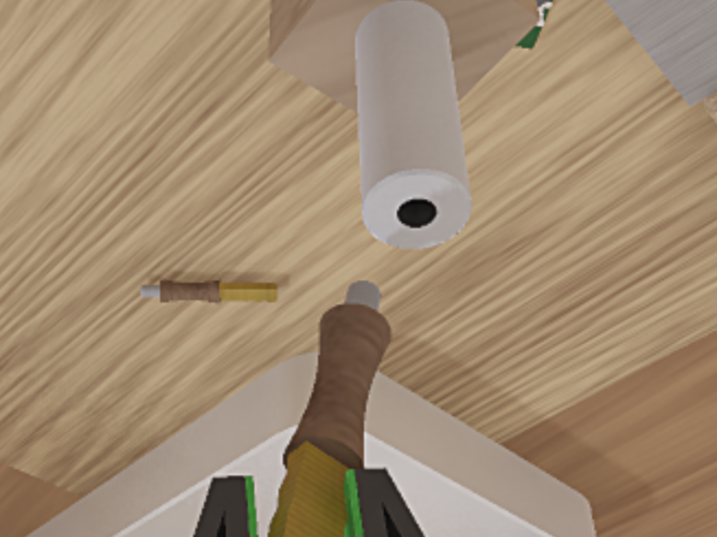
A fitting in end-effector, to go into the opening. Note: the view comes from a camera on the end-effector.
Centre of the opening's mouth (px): [416, 213]
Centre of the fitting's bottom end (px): [364, 293]
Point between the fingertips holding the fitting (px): [297, 492]
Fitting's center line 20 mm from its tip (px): [330, 435]
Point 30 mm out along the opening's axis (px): [439, 464]
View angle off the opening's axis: 44 degrees
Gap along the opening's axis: 5 mm
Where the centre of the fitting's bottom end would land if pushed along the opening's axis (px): [362, 258]
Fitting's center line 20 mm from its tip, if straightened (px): [370, 456]

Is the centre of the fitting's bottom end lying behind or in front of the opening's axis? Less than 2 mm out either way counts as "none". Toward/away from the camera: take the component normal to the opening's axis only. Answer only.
Behind

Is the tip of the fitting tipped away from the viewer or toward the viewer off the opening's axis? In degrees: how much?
Away, 8 degrees

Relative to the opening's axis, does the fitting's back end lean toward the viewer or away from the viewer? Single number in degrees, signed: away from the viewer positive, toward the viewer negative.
-8

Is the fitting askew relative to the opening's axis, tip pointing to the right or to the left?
Right

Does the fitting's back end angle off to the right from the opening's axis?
No
